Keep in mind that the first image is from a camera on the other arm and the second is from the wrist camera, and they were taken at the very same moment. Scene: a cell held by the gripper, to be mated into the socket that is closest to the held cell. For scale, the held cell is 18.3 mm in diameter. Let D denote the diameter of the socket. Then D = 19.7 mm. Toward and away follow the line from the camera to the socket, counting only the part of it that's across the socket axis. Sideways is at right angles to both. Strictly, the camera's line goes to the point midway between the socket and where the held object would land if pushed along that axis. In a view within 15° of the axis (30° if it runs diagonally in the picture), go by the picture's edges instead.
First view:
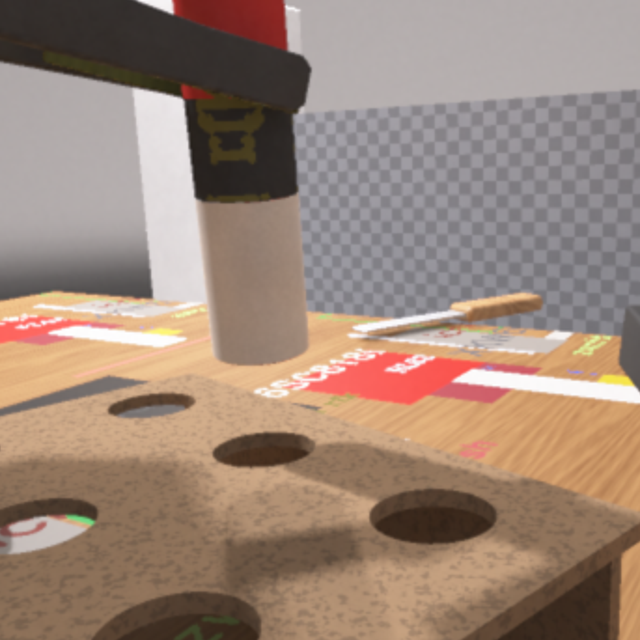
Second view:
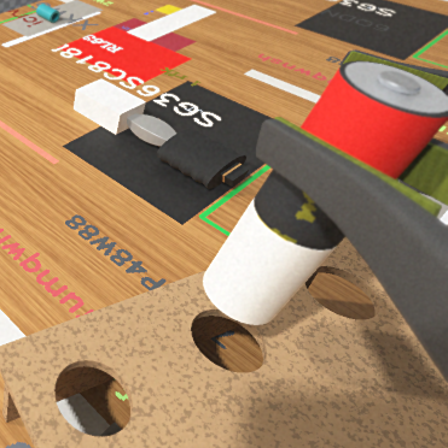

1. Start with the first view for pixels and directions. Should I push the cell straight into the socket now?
Not yet. Tilt the cell's upper end 7 degrees away from the viewer, pivoting on its tip. Move the cell 1 mm to the left and 3 mm toward the viewer. Then guide it straight in.
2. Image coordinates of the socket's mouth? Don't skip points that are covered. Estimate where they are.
(264, 448)
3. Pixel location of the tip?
(261, 349)
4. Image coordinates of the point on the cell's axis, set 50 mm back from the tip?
(235, 73)
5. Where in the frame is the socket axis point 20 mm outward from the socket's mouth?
(257, 347)
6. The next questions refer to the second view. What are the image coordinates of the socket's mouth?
(228, 339)
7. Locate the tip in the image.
(238, 293)
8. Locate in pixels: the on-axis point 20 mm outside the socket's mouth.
(251, 295)
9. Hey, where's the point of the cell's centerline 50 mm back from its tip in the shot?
(348, 148)
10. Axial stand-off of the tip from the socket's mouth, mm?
19 mm
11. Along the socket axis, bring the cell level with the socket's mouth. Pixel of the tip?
(217, 335)
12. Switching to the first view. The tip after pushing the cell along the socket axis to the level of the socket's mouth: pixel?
(267, 443)
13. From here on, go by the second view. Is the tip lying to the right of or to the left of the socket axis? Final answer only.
left
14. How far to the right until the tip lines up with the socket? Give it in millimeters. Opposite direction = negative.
3
